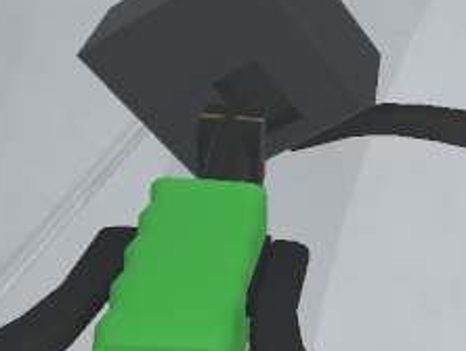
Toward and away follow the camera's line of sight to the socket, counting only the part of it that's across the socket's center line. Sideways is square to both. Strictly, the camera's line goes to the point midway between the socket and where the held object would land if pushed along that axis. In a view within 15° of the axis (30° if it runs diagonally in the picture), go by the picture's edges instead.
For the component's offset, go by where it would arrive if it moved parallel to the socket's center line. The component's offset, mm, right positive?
-1 mm
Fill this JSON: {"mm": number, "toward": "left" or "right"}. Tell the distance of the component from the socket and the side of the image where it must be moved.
{"mm": 1, "toward": "right"}
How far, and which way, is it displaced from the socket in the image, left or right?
1 mm left
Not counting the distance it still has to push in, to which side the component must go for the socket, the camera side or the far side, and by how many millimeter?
To the far side, 1 mm.
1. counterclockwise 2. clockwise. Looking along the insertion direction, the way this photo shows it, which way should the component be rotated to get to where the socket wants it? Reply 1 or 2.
1
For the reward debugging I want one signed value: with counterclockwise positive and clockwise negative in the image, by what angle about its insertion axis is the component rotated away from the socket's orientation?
-38°
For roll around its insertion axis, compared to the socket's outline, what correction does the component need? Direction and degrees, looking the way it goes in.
Counterclockwise 38°
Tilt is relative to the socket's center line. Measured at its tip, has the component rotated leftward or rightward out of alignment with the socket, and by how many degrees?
Leftward, 2°
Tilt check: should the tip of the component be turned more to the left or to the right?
right
